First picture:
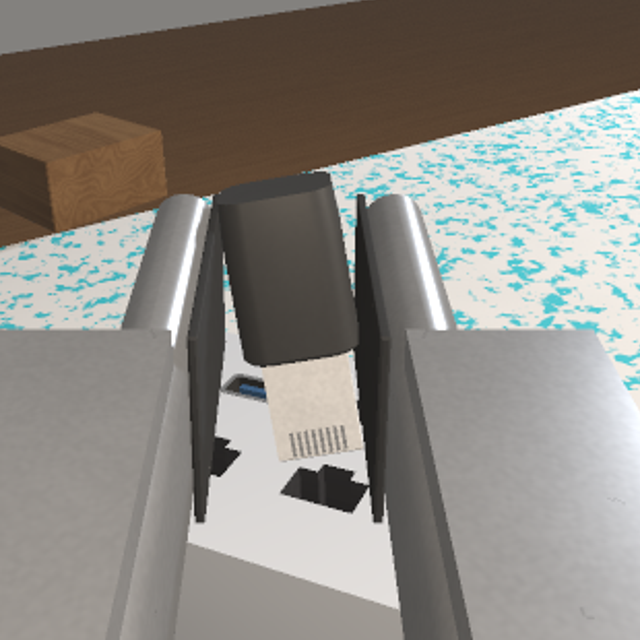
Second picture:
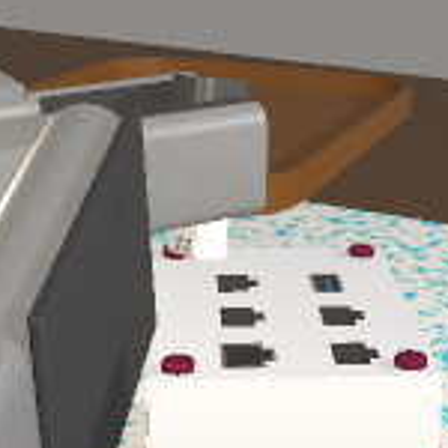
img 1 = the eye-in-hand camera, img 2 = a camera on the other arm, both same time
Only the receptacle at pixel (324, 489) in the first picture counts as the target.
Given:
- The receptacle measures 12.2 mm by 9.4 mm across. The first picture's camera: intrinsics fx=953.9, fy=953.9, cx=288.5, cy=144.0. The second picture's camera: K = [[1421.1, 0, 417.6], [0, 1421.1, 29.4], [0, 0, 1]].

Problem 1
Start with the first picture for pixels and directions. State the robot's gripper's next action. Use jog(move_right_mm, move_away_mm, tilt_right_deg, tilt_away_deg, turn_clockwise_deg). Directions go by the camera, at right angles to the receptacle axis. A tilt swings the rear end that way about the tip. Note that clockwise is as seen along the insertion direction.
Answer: jog(0.2, 10.3, 7, -8, 26)

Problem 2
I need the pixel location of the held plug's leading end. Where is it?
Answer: [320, 444]

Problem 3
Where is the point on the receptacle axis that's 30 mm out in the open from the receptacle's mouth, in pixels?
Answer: [316, 314]

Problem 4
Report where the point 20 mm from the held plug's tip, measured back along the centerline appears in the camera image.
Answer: [296, 309]

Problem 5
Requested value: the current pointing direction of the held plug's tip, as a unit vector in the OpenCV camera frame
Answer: [0.17, 0.97, 0.16]

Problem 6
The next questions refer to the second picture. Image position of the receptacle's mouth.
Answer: [237, 316]

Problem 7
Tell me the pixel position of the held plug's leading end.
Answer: [195, 254]

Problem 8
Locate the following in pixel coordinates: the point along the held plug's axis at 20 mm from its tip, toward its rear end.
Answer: [204, 159]

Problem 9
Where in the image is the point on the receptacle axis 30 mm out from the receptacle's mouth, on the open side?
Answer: [241, 180]

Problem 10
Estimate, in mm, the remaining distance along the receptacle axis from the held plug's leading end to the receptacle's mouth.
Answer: 15.1 mm

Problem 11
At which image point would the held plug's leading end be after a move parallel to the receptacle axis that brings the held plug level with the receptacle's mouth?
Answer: [194, 324]

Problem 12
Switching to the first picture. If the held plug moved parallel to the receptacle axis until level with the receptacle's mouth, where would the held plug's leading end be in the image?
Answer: [325, 535]

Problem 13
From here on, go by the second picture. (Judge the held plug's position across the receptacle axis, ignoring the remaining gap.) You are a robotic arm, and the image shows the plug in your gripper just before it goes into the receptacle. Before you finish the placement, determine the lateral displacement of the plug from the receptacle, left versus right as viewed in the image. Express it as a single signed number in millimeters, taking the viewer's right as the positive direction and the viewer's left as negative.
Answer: -9.1 mm

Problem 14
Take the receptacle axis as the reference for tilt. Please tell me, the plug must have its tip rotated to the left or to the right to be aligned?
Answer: To the right.

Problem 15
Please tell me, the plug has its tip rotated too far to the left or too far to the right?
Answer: Too far to the left.
